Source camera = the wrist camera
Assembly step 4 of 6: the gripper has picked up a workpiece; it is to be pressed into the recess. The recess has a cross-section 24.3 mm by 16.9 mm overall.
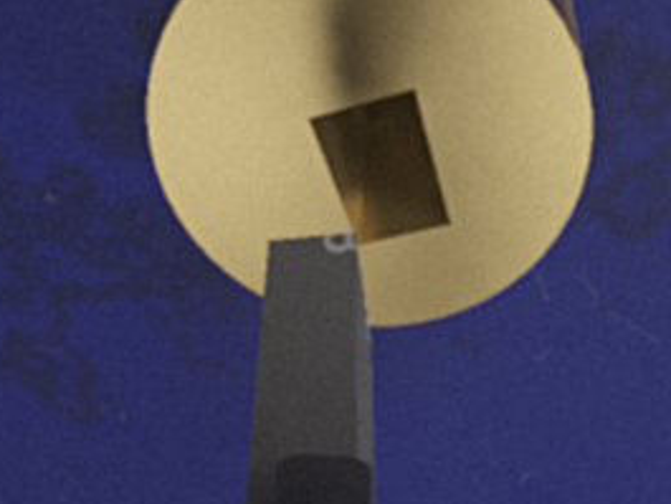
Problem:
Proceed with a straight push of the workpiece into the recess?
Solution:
Not yet. Swing the workpiece's rear end 4 deg to the left, pivoting on its tip. Turn it 11 deg anticlockwise, as seen from its rear end. Shift the workpiece 7.6 mm to the right. Then guide it straight in.
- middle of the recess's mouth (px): (383, 174)
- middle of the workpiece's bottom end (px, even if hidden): (323, 289)
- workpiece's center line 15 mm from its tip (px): (321, 370)
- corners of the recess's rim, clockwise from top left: (307, 118), (414, 88), (451, 224), (358, 245)
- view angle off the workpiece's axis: 42 deg
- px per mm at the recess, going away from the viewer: 5.6
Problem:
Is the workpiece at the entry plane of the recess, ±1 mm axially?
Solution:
no
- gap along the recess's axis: 29.0 mm
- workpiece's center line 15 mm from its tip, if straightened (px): (313, 369)
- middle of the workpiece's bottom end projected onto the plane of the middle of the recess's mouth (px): (337, 163)
